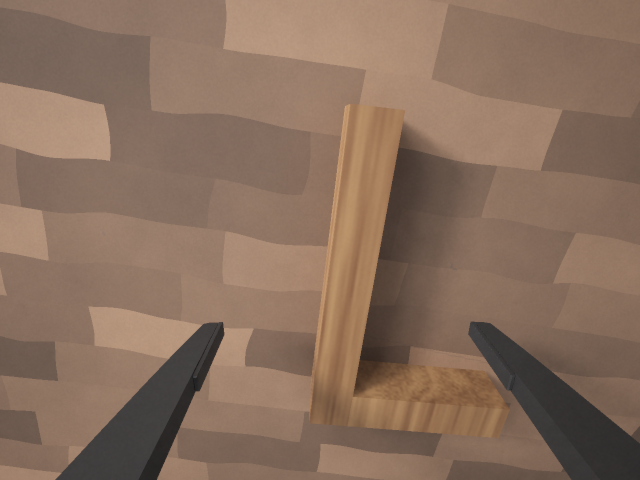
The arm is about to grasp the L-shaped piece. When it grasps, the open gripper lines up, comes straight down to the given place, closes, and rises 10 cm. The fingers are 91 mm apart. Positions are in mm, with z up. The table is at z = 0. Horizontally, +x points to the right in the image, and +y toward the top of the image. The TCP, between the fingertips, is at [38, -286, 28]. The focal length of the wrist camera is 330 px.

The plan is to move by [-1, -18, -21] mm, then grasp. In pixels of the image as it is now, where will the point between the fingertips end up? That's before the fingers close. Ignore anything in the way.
[339, 334]

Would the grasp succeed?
Yes.

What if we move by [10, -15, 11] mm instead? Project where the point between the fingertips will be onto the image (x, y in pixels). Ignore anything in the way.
[375, 381]
